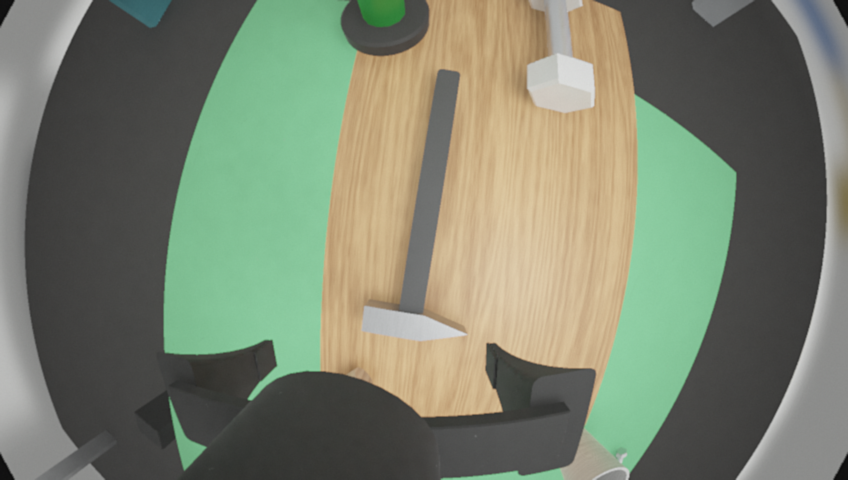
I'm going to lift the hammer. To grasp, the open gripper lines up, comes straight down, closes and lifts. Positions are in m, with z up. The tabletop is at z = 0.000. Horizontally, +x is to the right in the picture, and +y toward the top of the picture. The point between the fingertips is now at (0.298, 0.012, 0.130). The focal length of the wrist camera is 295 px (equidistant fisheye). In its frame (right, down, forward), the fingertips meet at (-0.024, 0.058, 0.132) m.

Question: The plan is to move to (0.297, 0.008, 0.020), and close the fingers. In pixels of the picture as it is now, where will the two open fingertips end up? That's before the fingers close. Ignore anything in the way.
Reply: (333, 305) and (458, 304)

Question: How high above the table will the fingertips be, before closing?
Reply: 0.020 m

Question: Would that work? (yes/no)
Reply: no

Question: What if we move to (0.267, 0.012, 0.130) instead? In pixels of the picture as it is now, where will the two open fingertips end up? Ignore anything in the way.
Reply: (230, 345) and (422, 358)

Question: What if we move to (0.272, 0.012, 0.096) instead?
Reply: (265, 328) and (431, 333)

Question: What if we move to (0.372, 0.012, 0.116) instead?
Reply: (417, 351) and (600, 334)

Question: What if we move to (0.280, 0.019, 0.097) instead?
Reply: (272, 318) and (444, 321)
